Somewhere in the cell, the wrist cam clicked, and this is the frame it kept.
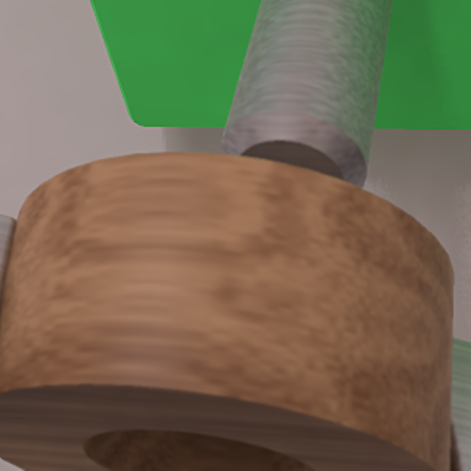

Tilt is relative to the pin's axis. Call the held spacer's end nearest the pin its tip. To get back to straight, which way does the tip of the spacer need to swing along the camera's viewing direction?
Away from the camera
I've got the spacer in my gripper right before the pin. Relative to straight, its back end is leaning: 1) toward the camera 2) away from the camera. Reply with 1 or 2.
2
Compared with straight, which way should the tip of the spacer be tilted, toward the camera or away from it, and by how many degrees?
Away from the camera, 12°
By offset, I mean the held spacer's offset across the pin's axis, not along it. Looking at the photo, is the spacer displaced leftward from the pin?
Yes
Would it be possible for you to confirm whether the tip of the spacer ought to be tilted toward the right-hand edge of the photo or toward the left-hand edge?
It ought to be tilted toward the right-hand edge.
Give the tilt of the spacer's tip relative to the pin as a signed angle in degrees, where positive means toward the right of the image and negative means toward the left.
-5°
